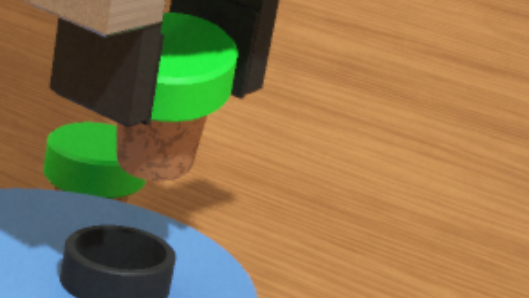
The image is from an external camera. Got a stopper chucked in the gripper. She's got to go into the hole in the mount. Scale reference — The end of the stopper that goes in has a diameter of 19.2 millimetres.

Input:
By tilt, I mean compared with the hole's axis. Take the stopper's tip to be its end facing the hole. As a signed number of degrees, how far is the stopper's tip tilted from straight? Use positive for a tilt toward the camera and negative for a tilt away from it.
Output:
-12°
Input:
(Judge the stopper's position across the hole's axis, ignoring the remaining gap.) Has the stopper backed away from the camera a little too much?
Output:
Yes
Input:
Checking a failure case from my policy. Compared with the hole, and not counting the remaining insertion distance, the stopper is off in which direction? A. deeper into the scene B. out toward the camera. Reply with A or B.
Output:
A
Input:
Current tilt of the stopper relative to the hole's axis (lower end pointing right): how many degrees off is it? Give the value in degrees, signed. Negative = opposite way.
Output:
1
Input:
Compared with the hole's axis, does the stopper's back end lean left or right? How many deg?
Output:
1° left
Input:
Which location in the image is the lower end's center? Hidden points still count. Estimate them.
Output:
(154, 159)
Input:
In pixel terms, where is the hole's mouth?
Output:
(120, 248)
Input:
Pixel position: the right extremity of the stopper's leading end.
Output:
(193, 163)
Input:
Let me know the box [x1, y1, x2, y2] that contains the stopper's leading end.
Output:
[116, 137, 193, 181]
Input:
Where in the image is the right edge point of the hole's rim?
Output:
(166, 255)
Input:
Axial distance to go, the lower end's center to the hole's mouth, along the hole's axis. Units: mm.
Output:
18.6 mm
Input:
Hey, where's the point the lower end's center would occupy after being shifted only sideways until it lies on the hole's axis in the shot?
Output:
(133, 170)
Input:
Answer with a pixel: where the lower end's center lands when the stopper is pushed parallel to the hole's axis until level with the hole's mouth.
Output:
(141, 236)
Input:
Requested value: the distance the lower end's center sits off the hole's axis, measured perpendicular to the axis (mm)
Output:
8.6
